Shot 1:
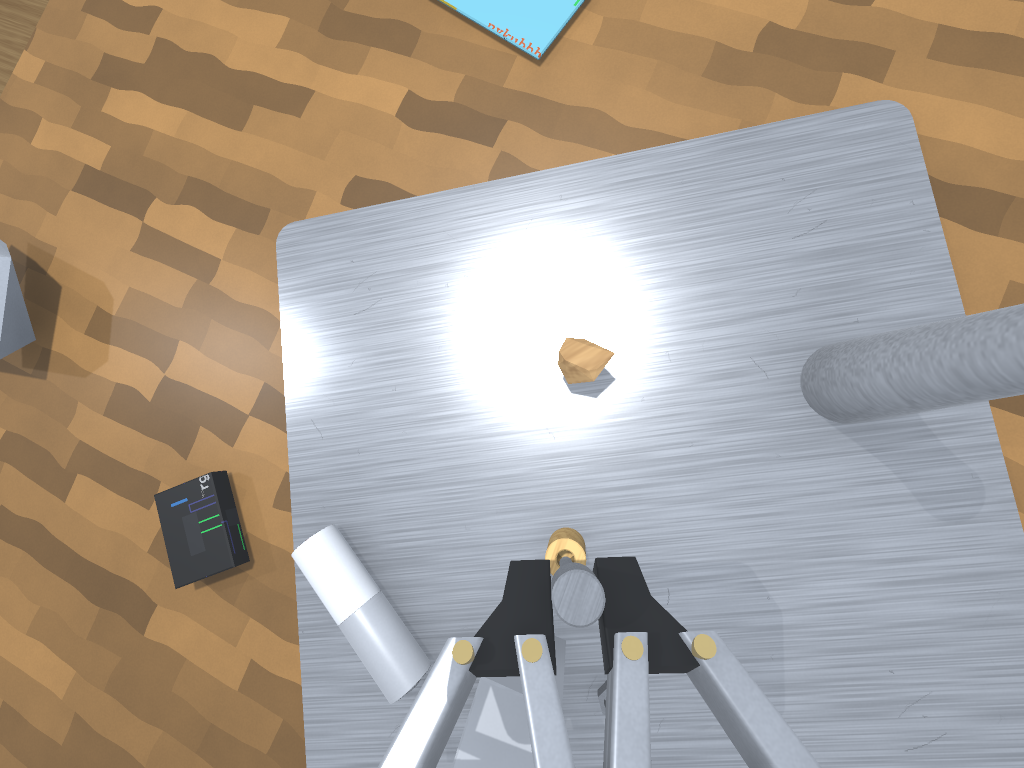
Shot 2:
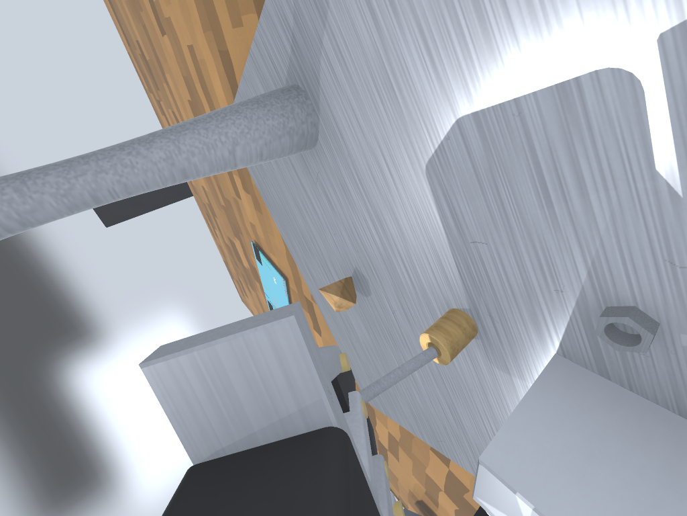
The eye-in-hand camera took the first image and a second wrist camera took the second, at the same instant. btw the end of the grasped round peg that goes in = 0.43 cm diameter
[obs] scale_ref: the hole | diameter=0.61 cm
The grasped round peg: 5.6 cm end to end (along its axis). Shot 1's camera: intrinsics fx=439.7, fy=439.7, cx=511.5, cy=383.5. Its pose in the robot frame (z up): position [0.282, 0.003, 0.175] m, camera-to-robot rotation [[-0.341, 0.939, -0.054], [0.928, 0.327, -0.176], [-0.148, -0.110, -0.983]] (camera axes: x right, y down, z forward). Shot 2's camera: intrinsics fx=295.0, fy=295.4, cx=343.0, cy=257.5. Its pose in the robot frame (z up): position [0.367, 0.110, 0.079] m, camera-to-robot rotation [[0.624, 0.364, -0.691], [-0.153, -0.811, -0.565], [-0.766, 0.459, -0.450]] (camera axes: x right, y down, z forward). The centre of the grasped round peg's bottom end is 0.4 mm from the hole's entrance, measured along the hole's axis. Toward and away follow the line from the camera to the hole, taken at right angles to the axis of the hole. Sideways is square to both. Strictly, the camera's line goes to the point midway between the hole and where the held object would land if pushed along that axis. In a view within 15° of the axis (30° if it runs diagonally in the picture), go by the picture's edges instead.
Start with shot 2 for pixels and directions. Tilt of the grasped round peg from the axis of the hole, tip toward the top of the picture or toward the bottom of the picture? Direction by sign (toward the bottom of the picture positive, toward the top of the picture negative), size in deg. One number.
9
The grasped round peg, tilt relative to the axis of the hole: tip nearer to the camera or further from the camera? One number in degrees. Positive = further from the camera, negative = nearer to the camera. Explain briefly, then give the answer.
Tip at [434, 351]
30 mm back along its center line: [368, 393]
If it were straight, that would be at [377, 405]
The difference has a component of 1.2 px further from the camera
At about 0.85 px/mm, that's 1.2 / 0.85 = 1.4 mm
Its back end leans asin(1.4 / 30) = 3° that way, so its tip points nearer to the camera
Answer: -3
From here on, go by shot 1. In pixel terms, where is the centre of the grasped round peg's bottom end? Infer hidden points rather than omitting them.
[565, 562]
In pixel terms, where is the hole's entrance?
[565, 559]
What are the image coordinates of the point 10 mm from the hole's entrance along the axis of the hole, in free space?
[564, 568]
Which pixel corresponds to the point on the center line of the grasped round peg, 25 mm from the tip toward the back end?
[570, 575]
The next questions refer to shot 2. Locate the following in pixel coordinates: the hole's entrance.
[433, 349]
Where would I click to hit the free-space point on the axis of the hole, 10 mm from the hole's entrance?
[416, 366]
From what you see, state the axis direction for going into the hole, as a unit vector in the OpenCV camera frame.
[0.77, -0.46, 0.45]
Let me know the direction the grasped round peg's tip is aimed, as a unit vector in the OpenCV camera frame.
[0.86, -0.37, 0.34]
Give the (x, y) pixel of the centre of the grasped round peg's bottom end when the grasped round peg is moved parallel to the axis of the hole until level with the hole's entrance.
[435, 350]
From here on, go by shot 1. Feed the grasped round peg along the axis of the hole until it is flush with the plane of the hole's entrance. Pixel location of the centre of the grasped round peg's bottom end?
[565, 562]
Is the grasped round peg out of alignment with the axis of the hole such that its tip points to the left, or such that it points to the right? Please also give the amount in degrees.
3° left
